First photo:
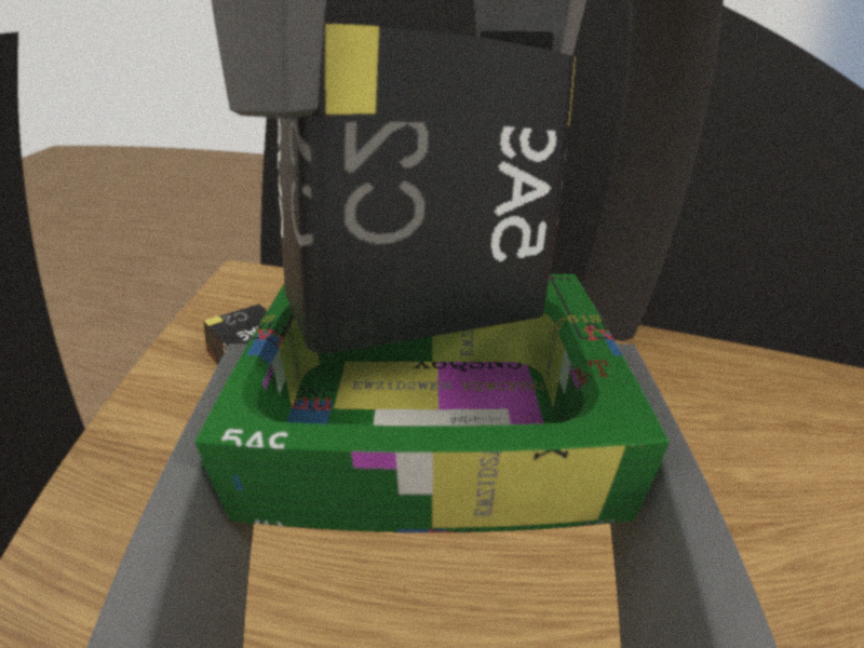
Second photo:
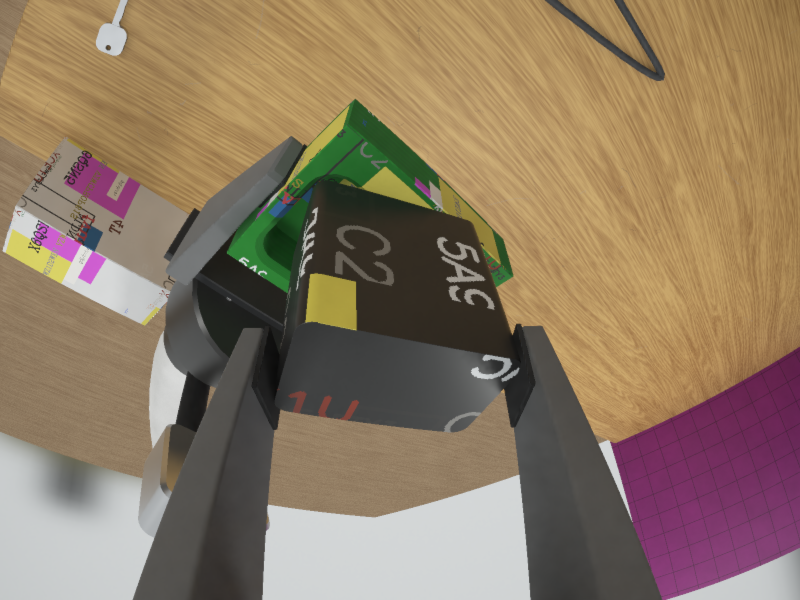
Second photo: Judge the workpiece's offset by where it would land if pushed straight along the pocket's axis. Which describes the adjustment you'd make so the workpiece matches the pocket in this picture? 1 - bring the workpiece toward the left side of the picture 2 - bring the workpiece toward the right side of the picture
1
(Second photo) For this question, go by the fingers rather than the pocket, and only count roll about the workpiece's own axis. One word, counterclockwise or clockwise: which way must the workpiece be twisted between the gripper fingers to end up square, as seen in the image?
counterclockwise
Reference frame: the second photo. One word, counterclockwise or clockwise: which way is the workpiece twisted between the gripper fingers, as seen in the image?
clockwise
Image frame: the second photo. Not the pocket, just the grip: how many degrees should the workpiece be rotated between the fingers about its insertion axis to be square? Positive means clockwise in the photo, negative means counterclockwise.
-21°
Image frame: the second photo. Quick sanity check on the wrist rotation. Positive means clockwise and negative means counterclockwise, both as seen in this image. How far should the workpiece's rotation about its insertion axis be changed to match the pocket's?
25°
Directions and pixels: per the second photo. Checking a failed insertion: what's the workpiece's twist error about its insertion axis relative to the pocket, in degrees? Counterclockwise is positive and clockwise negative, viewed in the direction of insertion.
25°
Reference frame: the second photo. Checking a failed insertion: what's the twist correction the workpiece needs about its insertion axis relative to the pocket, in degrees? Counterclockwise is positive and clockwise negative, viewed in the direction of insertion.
-25°
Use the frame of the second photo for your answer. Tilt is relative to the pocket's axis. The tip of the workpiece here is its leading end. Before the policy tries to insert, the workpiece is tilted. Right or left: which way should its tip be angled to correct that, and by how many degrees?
Right, 5 degrees
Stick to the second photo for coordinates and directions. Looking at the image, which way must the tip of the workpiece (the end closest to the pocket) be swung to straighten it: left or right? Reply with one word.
right
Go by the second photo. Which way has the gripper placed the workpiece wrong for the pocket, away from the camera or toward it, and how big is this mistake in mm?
Toward the camera, 11 mm.
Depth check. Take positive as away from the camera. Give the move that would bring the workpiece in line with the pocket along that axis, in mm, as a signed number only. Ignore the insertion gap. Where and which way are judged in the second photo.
+11
